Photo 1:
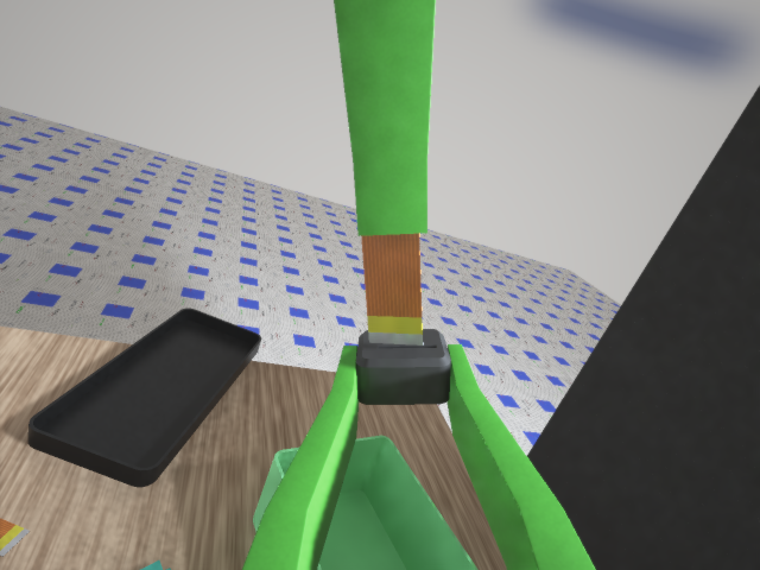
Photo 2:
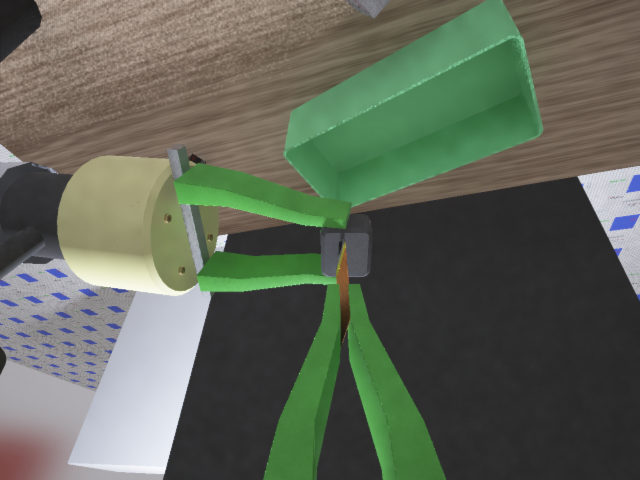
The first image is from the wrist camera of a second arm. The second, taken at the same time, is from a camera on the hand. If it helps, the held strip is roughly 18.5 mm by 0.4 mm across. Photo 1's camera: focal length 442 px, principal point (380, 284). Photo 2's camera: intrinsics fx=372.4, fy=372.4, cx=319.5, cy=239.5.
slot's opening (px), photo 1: (406, 346)
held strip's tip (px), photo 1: (395, 343)
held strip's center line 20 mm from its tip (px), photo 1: (392, 288)
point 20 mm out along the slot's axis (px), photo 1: (406, 291)
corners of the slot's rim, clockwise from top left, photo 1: (378, 345), (435, 345), (436, 347), (377, 348)
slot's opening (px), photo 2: (340, 257)
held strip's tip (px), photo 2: (340, 253)
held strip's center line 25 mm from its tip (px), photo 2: (342, 282)
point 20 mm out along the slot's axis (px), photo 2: (341, 281)
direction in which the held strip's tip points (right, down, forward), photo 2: [0.01, -0.50, 0.87]
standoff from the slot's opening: 1 mm
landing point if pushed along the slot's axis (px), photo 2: (340, 251)
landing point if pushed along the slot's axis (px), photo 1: (395, 347)
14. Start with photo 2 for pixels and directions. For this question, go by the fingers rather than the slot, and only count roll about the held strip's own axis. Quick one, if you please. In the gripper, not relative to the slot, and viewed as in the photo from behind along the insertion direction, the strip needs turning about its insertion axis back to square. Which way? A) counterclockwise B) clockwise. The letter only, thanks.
A
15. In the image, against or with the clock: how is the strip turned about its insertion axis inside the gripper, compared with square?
with the clock
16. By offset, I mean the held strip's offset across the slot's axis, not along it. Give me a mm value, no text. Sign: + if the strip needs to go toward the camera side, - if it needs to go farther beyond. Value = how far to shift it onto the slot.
-4
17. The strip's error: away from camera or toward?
Toward the camera.
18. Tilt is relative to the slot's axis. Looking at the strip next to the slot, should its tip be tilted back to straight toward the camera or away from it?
Its tip should be tilted back toward the camera.
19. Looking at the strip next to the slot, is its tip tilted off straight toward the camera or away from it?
Its tip is tilted off away from the camera.
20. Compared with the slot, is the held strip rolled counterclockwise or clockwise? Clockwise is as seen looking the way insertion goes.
clockwise
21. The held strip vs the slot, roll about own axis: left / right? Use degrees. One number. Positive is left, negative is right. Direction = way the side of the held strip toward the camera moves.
-13
